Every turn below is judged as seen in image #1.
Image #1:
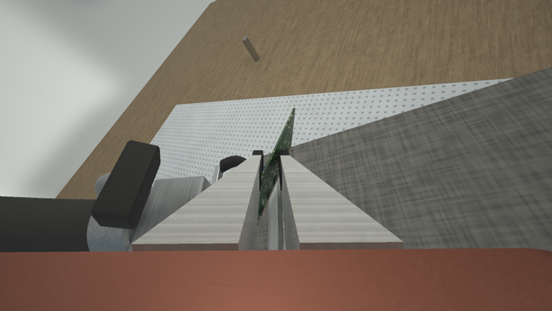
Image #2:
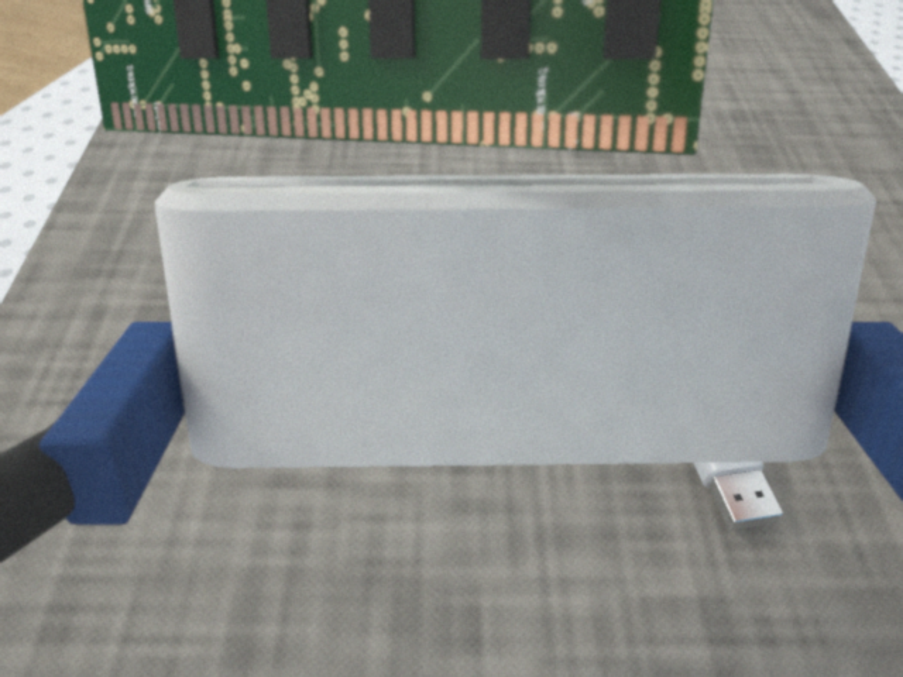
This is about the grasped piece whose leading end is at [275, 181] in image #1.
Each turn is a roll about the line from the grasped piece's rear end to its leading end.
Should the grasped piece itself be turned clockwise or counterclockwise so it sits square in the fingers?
counterclockwise

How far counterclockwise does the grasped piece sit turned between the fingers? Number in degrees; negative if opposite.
-21
